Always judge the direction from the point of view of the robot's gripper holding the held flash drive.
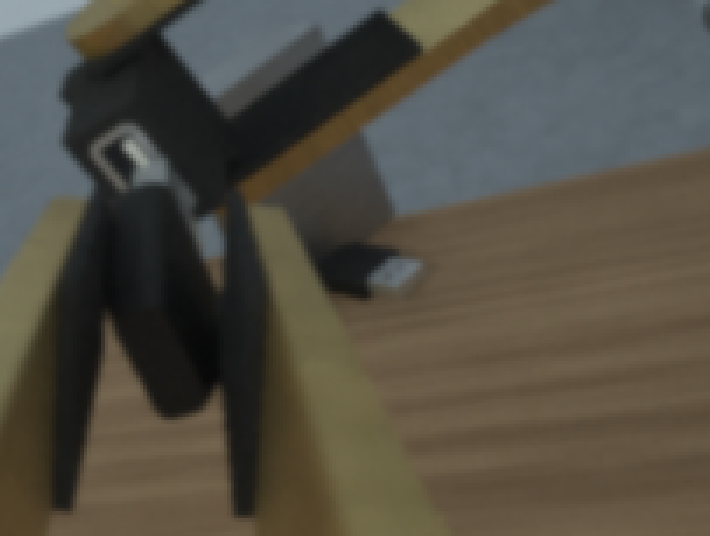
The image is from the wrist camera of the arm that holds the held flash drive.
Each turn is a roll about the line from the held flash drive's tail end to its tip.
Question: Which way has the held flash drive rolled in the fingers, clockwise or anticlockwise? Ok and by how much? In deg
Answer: 25° anticlockwise
